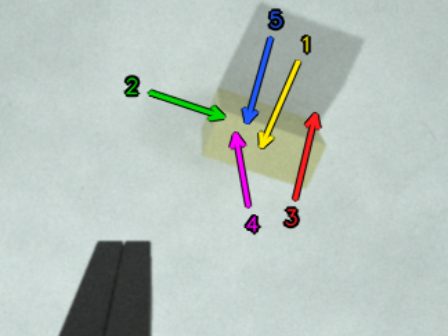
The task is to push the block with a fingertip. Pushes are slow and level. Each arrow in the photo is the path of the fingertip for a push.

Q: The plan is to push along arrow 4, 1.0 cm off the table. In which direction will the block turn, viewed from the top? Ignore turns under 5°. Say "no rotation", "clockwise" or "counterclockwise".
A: clockwise
